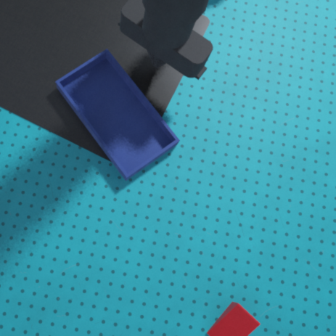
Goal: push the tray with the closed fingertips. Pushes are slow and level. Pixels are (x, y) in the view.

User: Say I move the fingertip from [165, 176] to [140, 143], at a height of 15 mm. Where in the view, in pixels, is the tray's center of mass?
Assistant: [116, 114]

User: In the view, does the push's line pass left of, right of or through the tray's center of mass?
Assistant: Through it

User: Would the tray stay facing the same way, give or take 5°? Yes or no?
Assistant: Yes
